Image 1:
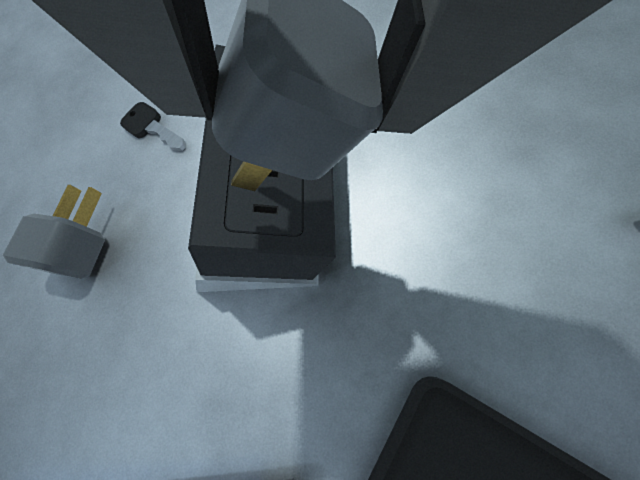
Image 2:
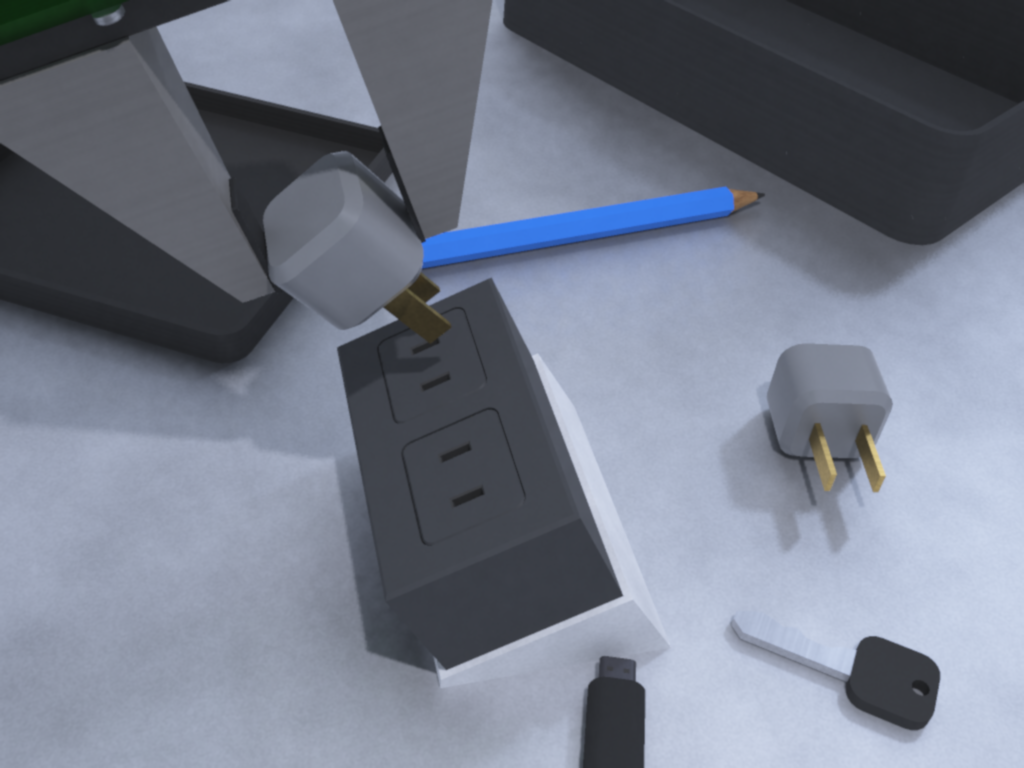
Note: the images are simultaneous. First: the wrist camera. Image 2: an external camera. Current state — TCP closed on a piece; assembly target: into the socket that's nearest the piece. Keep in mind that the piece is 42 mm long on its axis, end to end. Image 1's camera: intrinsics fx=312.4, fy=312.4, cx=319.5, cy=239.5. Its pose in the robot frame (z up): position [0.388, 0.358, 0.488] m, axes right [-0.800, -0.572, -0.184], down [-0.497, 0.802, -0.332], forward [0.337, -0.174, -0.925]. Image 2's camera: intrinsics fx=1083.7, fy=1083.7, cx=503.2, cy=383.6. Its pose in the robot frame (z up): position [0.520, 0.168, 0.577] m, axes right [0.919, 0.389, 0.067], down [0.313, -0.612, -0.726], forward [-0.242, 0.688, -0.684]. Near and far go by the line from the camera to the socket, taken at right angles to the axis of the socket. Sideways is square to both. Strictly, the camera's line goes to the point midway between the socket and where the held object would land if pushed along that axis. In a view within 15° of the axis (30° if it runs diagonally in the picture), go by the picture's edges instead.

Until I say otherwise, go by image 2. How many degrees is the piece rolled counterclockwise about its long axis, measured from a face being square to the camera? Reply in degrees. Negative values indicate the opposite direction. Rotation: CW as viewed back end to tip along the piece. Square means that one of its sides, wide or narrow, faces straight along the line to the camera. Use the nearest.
-22.4
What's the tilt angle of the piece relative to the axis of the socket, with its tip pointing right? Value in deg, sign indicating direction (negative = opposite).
+16.9
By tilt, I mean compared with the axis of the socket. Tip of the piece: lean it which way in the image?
Left
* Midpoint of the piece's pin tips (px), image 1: (244, 165)
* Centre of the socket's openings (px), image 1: (266, 190)
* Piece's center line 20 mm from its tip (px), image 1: (274, 120)
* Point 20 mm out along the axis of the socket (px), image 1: (273, 152)
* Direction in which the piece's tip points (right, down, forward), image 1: [-0.52, 0.31, 0.80]
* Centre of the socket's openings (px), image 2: (429, 363)
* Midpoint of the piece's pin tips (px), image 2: (435, 315)
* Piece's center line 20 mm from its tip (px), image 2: (376, 268)
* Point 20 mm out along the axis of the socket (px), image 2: (394, 306)
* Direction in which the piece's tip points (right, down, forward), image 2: [0.59, 0.46, 0.66]
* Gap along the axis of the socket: 12.5 mm
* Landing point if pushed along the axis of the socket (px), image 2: (456, 351)
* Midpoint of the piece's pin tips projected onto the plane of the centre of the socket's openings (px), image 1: (243, 188)
